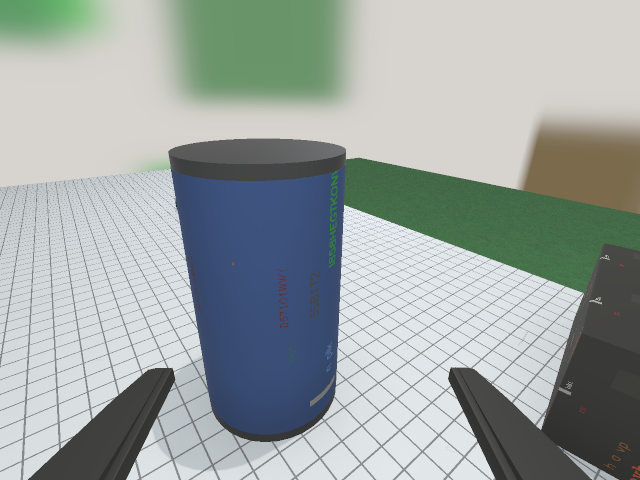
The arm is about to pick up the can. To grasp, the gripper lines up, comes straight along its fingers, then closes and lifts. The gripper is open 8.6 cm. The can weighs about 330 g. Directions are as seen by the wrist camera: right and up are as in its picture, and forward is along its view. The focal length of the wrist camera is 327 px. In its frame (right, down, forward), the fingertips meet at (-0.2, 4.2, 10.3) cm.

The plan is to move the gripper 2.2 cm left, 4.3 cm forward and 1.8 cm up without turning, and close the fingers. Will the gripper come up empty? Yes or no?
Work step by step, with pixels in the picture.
Open fingertips: (168, 292) and (362, 292)
Their height above the table: 6.1 cm
Way in: clear.
The fingers overlap it by 2.7 cm from their tips.
Width at the pads: 6.4 cm
Once gripped, the pads press on it about 15° from head-on.
Weight: about 330 g
Center of mass: (268, 284)
The pads can hold that.
Answer: No
